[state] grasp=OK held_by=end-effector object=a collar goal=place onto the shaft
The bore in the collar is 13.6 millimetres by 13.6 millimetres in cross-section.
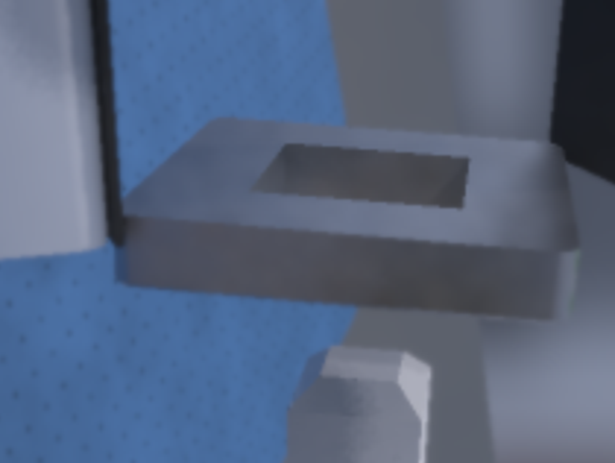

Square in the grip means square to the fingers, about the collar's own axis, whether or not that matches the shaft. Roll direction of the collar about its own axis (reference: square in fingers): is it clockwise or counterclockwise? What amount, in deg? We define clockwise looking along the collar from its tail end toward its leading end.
Clockwise, 29 degrees
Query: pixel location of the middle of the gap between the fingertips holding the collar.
x=368, y=193
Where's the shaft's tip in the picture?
x=363, y=363
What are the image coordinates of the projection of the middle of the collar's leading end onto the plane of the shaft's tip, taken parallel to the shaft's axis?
x=359, y=361
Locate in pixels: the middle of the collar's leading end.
x=364, y=237
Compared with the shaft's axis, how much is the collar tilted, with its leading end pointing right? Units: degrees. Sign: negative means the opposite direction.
-1
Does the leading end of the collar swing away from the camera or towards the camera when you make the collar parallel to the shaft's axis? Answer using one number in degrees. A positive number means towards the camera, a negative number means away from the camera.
0
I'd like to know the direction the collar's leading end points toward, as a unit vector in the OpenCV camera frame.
[-0.06, 0.90, 0.43]
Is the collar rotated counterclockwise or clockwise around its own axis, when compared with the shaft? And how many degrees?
0 degrees
